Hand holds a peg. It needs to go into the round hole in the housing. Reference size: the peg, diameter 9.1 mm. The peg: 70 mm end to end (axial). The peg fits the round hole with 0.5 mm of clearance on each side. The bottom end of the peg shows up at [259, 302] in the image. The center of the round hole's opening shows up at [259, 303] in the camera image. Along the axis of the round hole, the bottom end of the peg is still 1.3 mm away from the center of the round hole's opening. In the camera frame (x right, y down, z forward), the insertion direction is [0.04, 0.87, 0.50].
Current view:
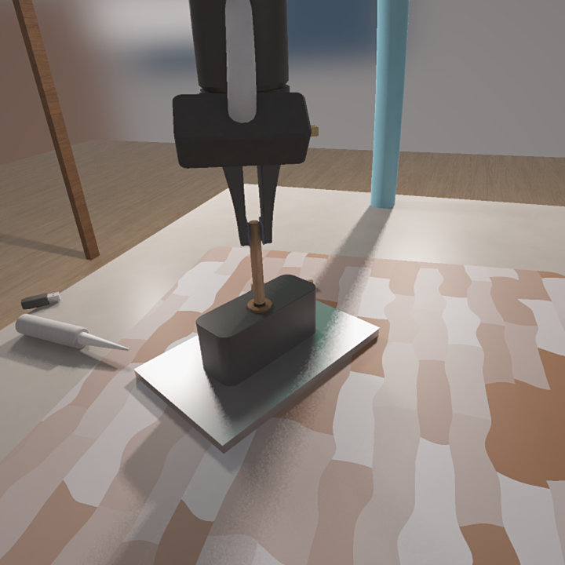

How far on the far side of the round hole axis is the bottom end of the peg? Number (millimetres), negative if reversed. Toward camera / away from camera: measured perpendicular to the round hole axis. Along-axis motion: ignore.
0.3
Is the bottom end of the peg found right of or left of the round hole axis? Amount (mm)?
0.1 mm right
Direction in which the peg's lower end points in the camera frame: [0.04, 0.86, 0.50]
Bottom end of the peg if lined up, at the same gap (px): [259, 302]
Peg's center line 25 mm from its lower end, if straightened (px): [257, 275]
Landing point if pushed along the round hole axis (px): [259, 303]
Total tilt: 0°
